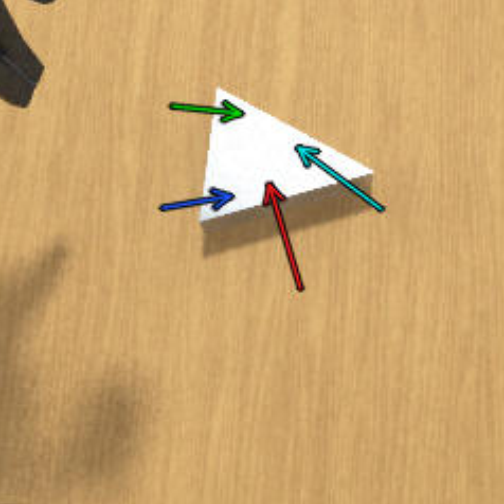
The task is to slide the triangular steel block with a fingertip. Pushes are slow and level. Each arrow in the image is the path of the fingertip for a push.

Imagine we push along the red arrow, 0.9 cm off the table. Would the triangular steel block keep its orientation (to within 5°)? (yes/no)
yes
